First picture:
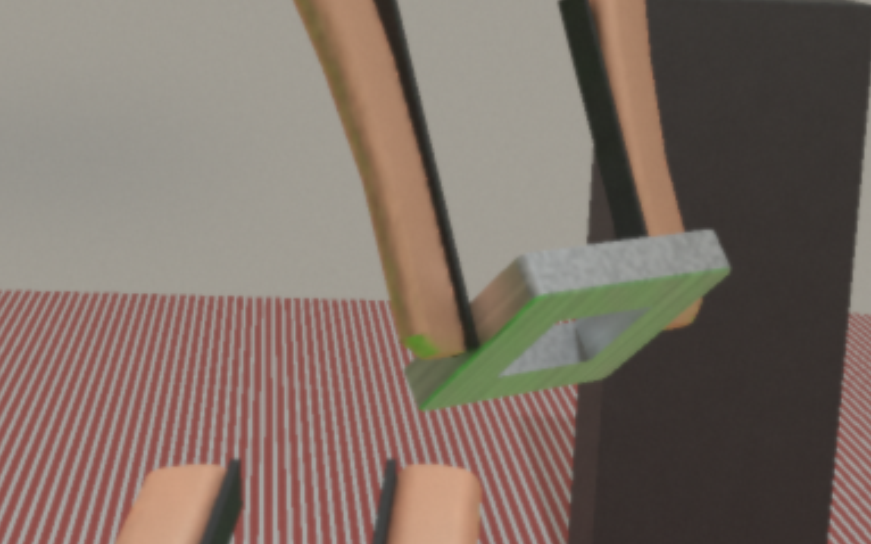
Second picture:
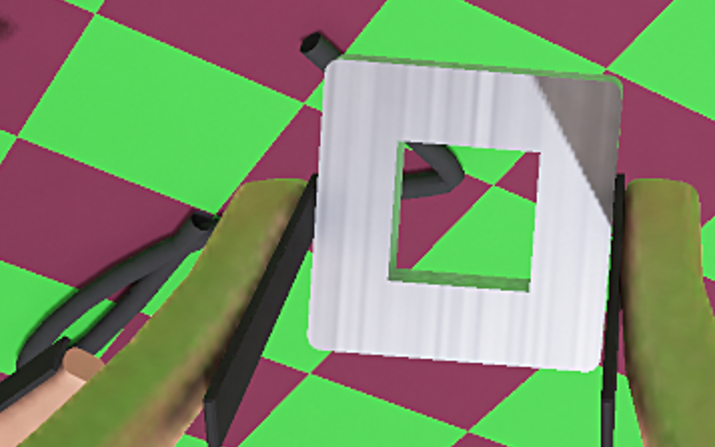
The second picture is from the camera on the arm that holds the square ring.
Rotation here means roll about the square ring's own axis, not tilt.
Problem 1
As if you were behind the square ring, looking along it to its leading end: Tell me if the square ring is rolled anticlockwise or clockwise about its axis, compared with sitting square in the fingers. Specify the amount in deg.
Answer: 5° clockwise

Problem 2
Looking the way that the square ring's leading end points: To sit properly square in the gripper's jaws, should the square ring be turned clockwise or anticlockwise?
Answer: Anticlockwise

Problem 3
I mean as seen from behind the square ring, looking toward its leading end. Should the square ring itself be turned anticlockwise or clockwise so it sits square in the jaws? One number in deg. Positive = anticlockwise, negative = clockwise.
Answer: 5

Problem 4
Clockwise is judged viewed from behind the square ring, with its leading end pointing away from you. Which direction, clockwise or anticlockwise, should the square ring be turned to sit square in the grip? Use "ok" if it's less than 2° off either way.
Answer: Anticlockwise
